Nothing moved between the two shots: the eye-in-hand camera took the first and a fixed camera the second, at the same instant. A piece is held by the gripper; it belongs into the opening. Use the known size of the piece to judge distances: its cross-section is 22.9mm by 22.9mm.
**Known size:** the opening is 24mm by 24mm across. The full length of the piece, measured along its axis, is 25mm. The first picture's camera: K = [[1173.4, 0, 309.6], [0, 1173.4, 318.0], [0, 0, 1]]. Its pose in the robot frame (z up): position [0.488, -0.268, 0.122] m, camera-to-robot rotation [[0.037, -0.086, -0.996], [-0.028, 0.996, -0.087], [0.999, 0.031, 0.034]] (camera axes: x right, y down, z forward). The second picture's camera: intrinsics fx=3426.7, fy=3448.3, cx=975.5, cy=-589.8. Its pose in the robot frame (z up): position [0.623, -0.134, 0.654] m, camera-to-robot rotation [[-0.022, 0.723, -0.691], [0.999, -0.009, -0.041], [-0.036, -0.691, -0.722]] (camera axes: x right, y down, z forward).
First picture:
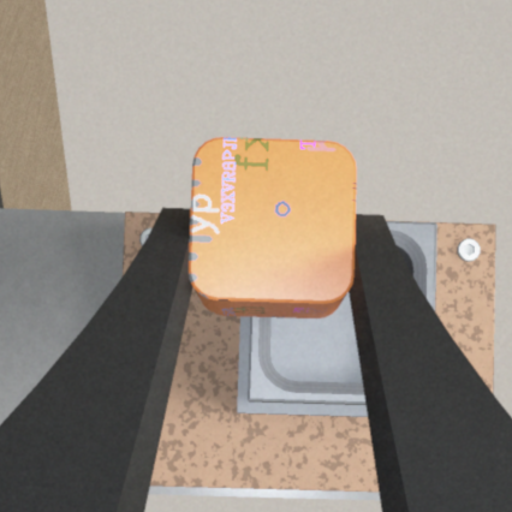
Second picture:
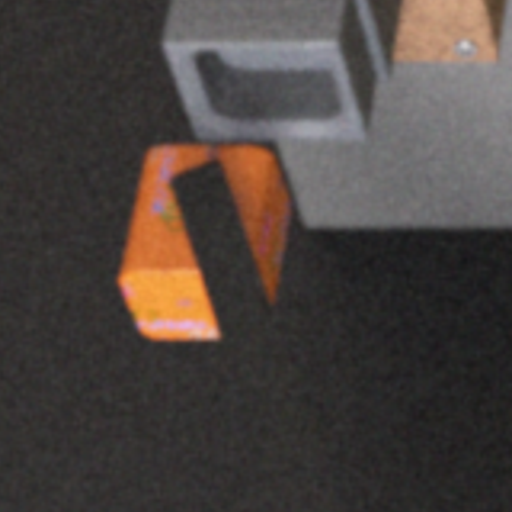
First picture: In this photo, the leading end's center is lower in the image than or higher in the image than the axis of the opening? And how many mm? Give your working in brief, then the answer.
Leading end at (272, 246), opening at (343, 310)
Gap along the axis ≈ 10.0 mm
Pushed straight in, it lands at (272, 255)
Its miss has a component of 55.3 px toward the top of the picture
Scale that way ≈ 5.91 px/mm
Offset = 55.3 / 5.91 = 9.4 mm
=> higher, 9.4 mm
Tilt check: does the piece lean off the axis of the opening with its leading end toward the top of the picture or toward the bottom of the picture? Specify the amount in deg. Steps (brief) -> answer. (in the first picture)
Leading end at (272, 246)
20 mm back along its center line: (272, 225)
If it were straight, that would be at (272, 225)
The difference has a component of 0.0 px toward the top of the picture
At about 6.93 px/mm, that's 0.0 / 6.93 = 0.0 mm
Its back end leans asin(0.0 / 20) = 0° that way
=> 0°
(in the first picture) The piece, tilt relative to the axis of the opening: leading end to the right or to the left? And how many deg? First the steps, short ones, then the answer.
Leading end at (272, 246)
20 mm back along its center line: (272, 225)
If it were straight, that would be at (272, 225)
The difference has a component of 0.0 px to the left
At about 7.01 px/mm, that's 0.0 / 7.01 = 0.0 mm
Its back end leans asin(0.0 / 20) = 0° that way
=> 0°
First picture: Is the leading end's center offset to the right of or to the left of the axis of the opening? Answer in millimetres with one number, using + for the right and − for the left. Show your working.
Leading end at (272, 246), opening at (343, 310)
Gap along the axis ≈ 10.0 mm
Pushed straight in, it lands at (272, 255)
Its miss has a component of 71.1 px to the left
Scale that way ≈ 5.95 px/mm
Offset = 71.1 / 5.95 = 11.9 mm
=> -11.9
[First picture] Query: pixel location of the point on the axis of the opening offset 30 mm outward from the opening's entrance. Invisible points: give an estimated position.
(356, 291)
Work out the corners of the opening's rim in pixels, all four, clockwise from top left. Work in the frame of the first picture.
(273, 237), (415, 242), (412, 384), (269, 380)
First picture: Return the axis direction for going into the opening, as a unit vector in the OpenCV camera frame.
[-0.04, 0.09, 1.00]
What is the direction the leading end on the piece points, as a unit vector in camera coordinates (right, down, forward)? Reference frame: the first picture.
[-0.04, 0.09, 1.00]
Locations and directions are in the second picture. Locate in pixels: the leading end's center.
(219, 179)
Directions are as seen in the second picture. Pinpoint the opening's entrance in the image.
(266, 93)
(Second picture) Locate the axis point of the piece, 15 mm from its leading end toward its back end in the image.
(204, 254)
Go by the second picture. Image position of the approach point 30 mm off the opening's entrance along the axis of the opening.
(237, 244)
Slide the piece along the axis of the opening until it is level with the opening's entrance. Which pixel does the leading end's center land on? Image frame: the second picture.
(229, 130)
